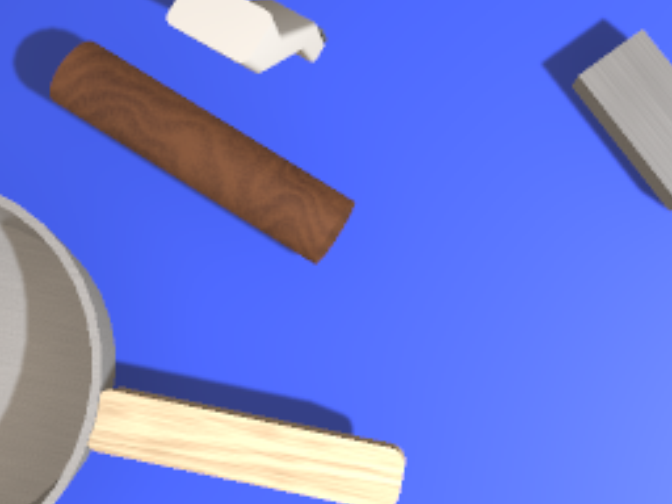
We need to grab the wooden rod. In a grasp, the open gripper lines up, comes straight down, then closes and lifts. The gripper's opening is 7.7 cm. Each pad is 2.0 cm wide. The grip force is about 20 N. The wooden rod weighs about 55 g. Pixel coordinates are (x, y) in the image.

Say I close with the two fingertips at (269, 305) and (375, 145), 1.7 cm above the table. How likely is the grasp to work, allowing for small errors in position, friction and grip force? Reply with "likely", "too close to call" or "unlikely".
too close to call
